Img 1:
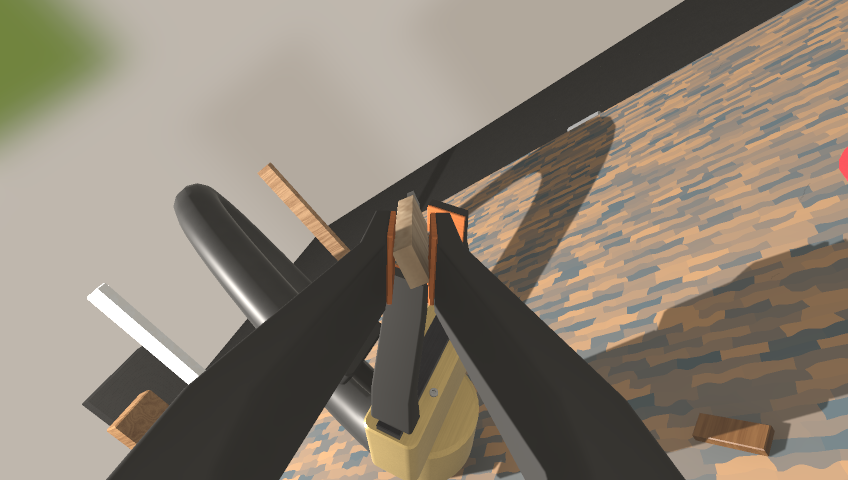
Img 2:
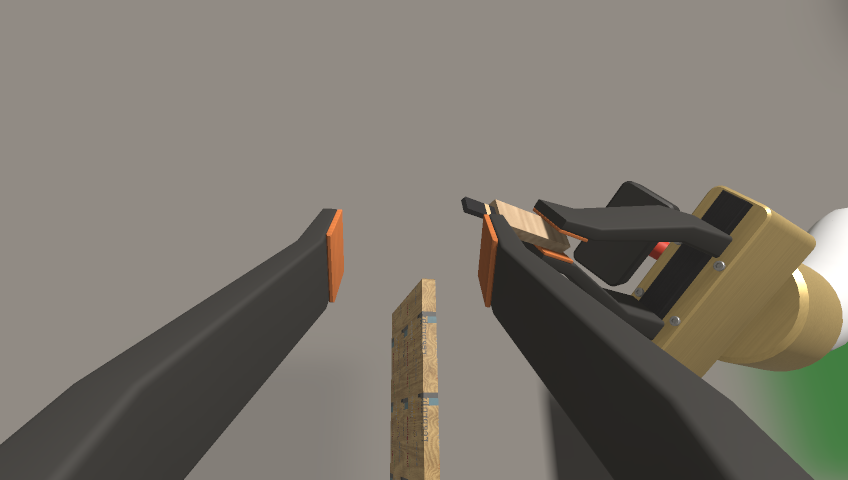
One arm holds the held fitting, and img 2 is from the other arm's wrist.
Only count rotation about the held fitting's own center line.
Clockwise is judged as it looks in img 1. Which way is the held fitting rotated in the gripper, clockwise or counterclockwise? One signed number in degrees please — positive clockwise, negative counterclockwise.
-26

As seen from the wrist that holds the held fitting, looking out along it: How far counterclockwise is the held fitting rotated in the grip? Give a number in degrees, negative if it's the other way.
26
